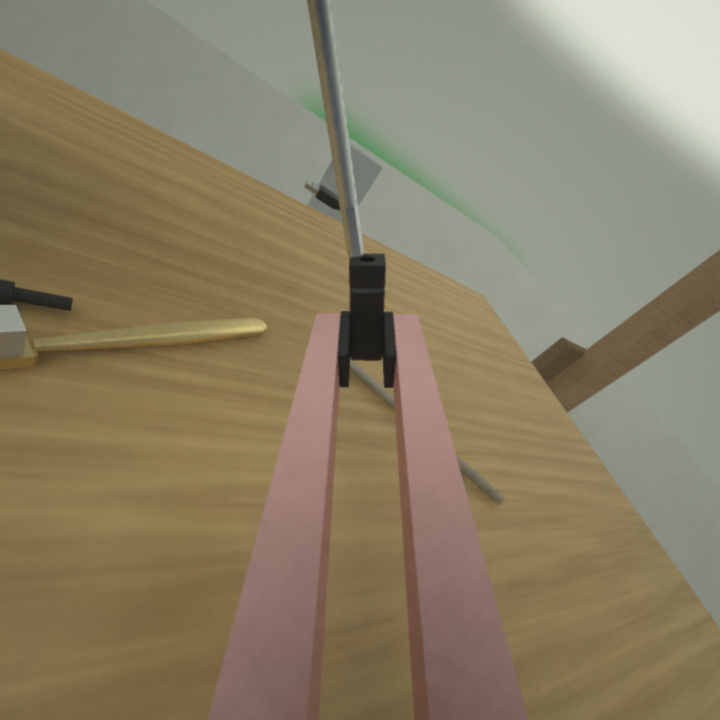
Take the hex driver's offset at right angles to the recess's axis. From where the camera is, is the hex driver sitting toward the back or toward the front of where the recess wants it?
front
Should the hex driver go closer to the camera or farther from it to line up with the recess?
Farther
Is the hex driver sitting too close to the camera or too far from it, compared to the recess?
Too close
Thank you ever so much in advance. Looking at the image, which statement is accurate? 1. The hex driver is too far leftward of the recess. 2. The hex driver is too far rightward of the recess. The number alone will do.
1
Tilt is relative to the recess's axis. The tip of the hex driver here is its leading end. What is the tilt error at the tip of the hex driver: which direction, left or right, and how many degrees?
Right, 8°
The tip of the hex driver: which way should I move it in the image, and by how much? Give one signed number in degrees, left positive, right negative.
8°
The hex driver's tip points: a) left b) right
b
